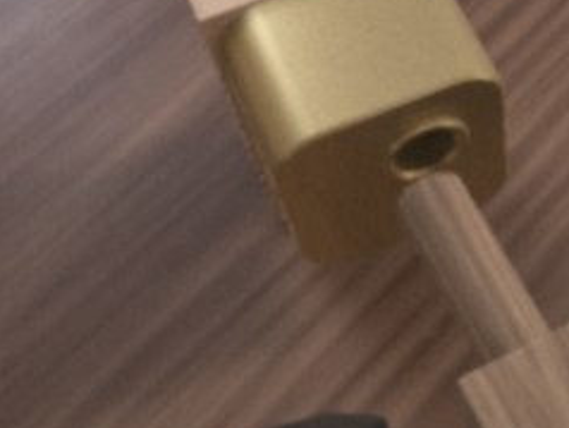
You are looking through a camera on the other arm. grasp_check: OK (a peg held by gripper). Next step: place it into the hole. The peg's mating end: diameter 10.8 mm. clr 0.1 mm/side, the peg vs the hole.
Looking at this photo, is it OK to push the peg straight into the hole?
Not yet. Swing the peg's tail end 3° to the left, pivoting on its tip. Shift the peg 2.8 mm to the right and 6.6 mm away from the viewer. Then guide it straight in.
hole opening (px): (427, 153)
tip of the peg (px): (426, 193)
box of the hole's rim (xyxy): [395, 131, 458, 175]
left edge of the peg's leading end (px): (399, 208)
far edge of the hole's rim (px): (434, 168)
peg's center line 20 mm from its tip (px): (487, 298)
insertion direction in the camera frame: [-0.45, -0.78, 0.43]
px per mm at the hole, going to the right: 6.2
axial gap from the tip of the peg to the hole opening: 10.0 mm
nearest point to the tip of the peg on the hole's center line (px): (452, 202)
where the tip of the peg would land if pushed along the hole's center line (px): (401, 142)
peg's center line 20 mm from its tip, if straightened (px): (481, 301)
